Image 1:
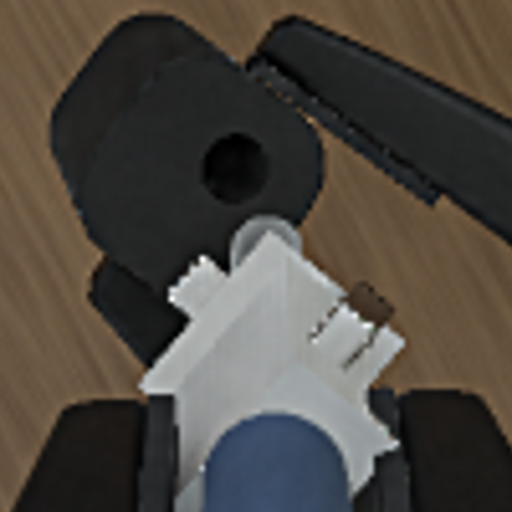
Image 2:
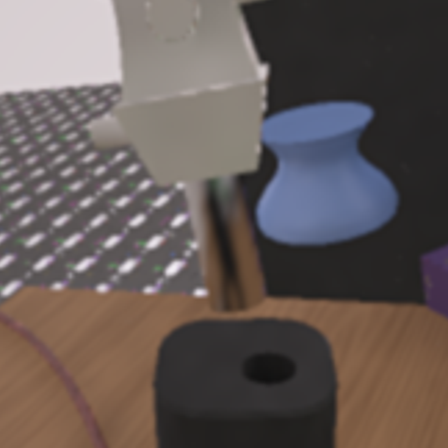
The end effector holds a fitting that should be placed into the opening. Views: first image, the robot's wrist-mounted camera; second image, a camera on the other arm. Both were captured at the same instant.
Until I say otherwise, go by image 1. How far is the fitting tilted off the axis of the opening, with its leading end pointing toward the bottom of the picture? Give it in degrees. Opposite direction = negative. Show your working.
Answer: Leading end at (267, 250)
50 mm back along its center line: (276, 496)
If it were straight, that would be at (426, 448)
The difference has a component of 41.4 px toward the bottom of the picture
At about 14.13 px/mm, that's 41.4 / 14.13 = 2.9 mm
Its rear end leans asin(2.9 / 50) = 3° that way, so its leading end points toward the top of the picture
=> -3
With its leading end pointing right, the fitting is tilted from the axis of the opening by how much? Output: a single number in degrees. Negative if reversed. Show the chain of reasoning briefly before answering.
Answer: Leading end at (267, 250)
50 mm back along its center line: (276, 496)
If it were straight, that would be at (426, 448)
The difference has a component of 145.9 px left
At about 13.52 px/mm, that's 145.9 / 13.52 = 10.8 mm
Its rear end leans asin(10.8 / 50) = 12° that way, so its leading end points right
=> 12
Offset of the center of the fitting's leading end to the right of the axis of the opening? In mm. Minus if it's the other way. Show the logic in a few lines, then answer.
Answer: Leading end at (267, 250), opening at (235, 169)
Gap along the axis ≈ 12.3 mm
Pushed straight in, it lands at (241, 218)
Its miss has a component of 6.0 px right
Scale that way ≈ 8.86 px/mm
Offset = 6.0 / 8.86 = 0.7 mm
=> 0.7
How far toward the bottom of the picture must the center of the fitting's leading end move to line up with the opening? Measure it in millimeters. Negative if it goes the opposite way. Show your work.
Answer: Leading end at (267, 250), opening at (235, 169)
Gap along the axis ≈ 12.3 mm
Pushed straight in, it lands at (241, 218)
Its miss has a component of 50.2 px toward the bottom of the picture
Scale that way ≈ 9.11 px/mm
Offset = 50.2 / 9.11 = 5.5 mm
=> -5.5
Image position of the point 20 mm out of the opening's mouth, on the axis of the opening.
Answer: (278, 216)
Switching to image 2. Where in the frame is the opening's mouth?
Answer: (268, 368)
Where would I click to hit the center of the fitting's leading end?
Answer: (238, 302)
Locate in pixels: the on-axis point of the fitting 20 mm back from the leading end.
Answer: (206, 148)
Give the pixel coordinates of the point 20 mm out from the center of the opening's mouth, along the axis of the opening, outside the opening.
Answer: (268, 233)
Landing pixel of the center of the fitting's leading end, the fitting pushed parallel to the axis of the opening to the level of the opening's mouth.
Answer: (239, 385)
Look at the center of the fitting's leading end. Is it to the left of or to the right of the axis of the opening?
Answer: left
